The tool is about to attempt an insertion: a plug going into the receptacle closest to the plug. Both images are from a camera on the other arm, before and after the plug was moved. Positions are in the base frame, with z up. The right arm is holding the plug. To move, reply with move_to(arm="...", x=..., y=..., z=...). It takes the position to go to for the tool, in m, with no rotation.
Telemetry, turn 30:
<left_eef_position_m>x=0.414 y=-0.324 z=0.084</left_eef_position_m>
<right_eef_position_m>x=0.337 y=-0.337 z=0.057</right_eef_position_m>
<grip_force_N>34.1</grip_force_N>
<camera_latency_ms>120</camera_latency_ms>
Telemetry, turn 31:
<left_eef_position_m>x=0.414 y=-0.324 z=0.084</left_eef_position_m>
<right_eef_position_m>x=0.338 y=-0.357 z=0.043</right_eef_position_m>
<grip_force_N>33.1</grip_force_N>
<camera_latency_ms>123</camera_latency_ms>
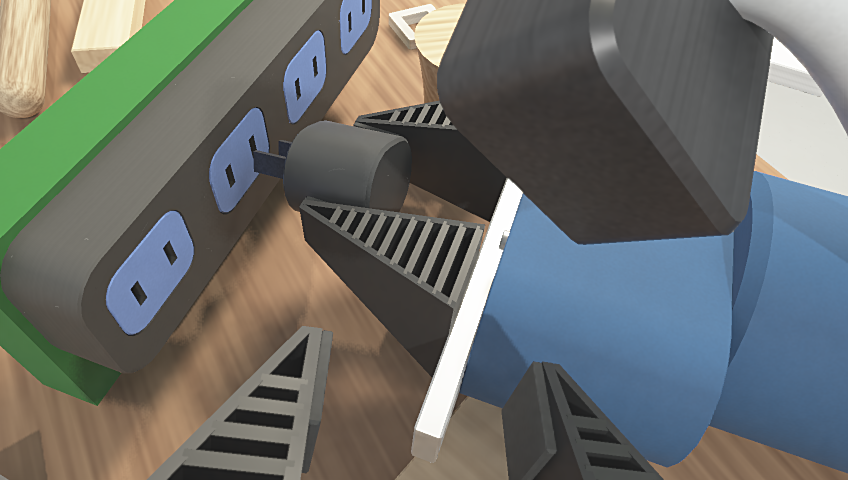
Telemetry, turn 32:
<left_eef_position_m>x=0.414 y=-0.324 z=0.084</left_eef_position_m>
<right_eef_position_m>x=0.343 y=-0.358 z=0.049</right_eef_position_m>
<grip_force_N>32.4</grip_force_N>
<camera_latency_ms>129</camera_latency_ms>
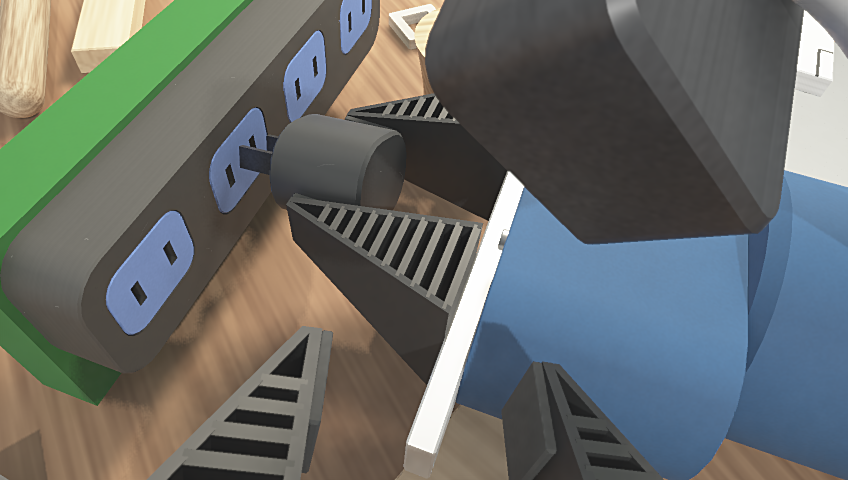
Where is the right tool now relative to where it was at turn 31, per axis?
x=0.005 y=-0.001 z=0.006
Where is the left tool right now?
x=0.414 y=-0.324 z=0.084
